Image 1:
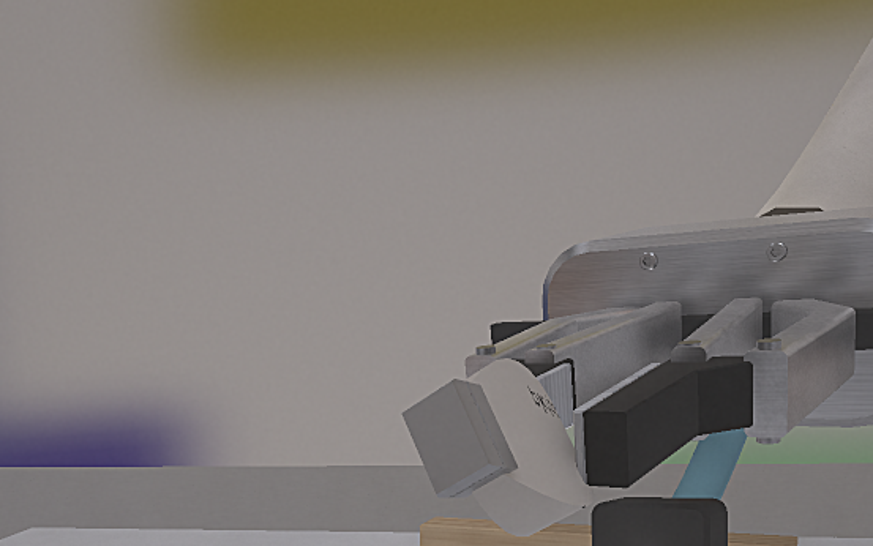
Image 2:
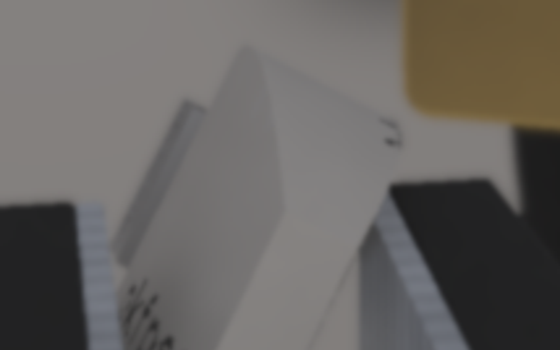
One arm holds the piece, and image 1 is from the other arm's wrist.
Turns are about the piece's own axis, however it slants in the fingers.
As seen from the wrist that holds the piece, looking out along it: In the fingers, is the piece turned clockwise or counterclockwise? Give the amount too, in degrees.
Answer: Clockwise, 30.5 degrees
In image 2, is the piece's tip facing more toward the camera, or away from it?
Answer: Away
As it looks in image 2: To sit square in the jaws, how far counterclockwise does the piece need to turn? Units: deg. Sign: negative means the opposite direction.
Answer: +30.5
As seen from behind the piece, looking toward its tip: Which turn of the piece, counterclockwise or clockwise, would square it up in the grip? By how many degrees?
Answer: Counterclockwise, 30.5 degrees
